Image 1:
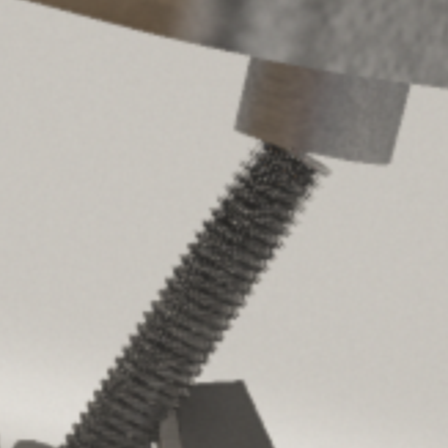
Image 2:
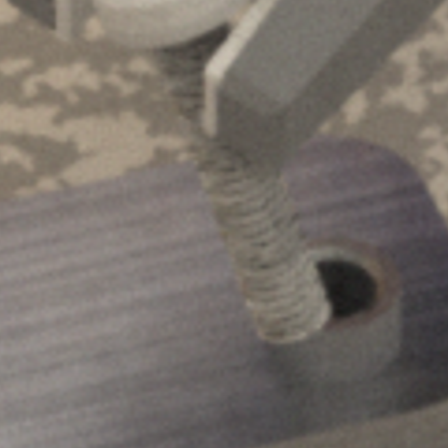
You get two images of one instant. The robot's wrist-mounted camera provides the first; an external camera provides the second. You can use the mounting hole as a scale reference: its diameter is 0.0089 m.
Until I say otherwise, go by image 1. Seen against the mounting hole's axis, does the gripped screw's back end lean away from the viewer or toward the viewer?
Toward
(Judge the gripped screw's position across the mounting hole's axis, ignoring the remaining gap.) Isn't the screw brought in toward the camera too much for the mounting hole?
No
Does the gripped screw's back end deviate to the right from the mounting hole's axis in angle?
No
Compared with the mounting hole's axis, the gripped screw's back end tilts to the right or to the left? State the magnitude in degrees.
Left, 19°
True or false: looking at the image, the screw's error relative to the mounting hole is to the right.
False
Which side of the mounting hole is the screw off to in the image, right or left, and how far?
Left, 1.2 mm
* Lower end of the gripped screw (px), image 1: (297, 148)
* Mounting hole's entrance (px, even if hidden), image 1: (311, 145)
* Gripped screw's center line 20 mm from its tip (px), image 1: (180, 331)
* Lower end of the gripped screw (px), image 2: (294, 320)
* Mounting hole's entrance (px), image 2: (332, 282)
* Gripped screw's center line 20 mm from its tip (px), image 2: (234, 155)
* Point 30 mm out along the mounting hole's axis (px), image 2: (330, 57)
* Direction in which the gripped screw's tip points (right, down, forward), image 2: [0.30, 0.81, 0.51]
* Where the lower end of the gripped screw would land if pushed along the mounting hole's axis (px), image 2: (294, 330)
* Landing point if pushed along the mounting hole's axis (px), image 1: (301, 134)
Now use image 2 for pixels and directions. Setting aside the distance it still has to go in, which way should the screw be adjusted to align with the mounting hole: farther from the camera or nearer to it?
Farther
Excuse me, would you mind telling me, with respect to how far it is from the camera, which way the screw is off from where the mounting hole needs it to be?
Too near the camera
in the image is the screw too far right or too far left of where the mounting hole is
too far left
